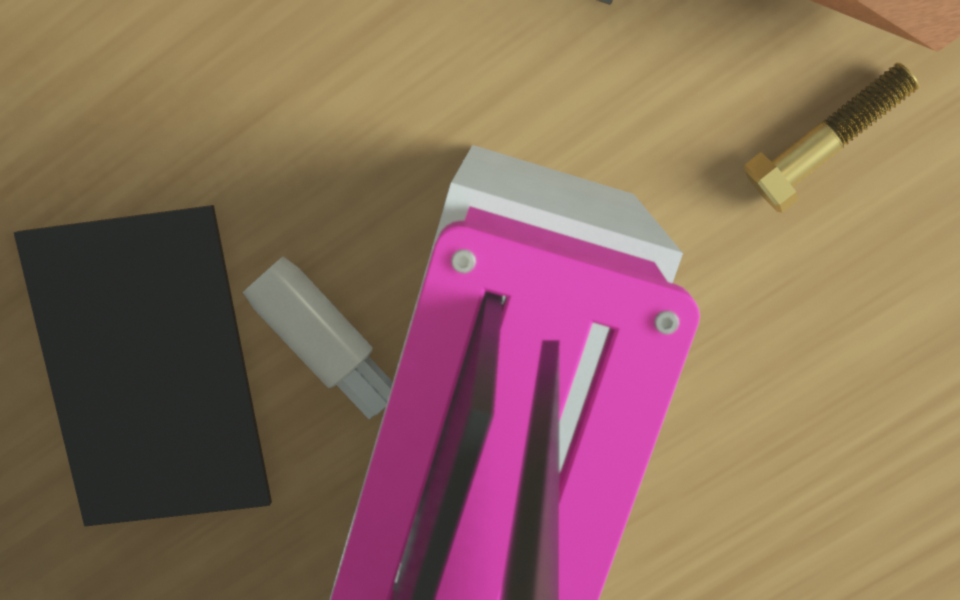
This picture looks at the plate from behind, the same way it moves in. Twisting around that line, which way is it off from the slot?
Counterclockwise.

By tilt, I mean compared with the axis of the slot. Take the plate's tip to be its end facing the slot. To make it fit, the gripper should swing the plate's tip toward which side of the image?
Left

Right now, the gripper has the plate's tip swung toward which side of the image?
Right
